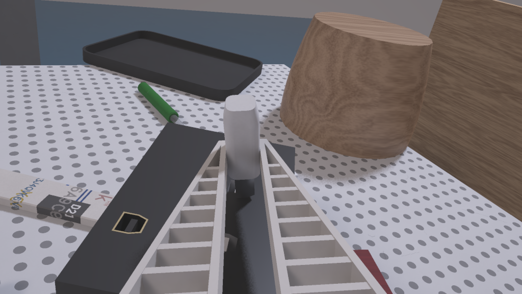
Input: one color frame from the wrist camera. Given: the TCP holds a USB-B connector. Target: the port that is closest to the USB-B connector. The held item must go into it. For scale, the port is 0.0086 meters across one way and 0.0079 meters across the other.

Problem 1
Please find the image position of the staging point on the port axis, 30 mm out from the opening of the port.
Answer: (250, 121)
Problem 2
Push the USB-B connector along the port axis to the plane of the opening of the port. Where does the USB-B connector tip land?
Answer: (244, 193)
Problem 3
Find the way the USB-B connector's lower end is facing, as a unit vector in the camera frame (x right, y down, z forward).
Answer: [0.01, 0.71, 0.70]
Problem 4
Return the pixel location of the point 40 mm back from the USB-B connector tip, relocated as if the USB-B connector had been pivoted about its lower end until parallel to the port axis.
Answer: (262, 97)
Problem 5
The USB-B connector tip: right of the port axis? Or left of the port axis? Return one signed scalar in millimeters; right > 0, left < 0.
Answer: 2.8
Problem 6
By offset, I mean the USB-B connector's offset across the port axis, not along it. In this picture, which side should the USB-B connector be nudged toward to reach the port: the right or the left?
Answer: It should be nudged toward the left.
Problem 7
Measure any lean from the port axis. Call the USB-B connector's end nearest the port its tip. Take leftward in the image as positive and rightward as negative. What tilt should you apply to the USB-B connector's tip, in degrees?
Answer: 8.8°
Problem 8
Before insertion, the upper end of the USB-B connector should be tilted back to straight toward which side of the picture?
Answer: Right
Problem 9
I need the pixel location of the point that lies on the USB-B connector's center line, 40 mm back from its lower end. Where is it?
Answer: (241, 112)
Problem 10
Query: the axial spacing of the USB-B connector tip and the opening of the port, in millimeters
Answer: 1.8 mm
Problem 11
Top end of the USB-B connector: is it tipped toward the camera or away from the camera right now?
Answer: toward
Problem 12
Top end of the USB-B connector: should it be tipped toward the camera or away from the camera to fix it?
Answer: away
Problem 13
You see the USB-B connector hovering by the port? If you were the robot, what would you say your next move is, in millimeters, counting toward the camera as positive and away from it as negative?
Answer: -3.6 mm
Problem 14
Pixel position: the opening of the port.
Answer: (238, 187)
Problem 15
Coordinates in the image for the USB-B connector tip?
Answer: (245, 190)
